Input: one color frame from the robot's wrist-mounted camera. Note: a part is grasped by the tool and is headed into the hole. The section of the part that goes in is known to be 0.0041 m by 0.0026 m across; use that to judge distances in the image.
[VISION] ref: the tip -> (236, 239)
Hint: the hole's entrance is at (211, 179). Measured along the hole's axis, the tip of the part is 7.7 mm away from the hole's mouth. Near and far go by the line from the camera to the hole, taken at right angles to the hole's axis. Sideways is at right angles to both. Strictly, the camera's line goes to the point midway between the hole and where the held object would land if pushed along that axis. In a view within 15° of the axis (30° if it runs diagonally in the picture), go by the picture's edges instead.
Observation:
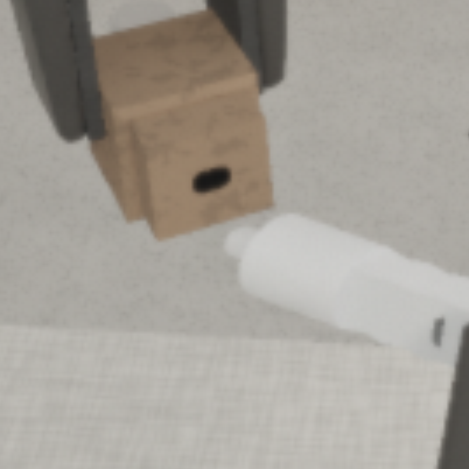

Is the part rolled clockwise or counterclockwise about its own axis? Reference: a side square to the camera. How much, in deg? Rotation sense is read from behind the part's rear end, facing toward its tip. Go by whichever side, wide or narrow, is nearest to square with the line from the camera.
Hard to tell from this view: probably between 22 degrees counterclockwise and 50 degrees counterclockwise. I'd look again from closer, or from another side.
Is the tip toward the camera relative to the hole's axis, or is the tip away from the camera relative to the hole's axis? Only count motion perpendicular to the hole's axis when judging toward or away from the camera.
away
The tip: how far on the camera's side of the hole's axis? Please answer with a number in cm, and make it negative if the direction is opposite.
-0.26
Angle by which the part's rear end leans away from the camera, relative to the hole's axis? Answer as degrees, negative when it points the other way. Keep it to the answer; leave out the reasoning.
13
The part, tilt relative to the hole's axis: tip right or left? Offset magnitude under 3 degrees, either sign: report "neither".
left
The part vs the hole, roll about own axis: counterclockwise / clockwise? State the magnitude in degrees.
Hard to tell from this view: probably between 28 degrees clockwise and 0 degrees. I'd look again from closer, or from another side.
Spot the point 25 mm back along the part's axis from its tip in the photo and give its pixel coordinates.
(437, 314)
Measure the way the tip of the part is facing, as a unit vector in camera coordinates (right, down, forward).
[-0.88, -0.22, 0.43]
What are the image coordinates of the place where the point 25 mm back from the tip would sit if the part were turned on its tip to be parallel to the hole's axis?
(322, 383)
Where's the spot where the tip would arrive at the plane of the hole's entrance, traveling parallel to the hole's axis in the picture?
(213, 201)
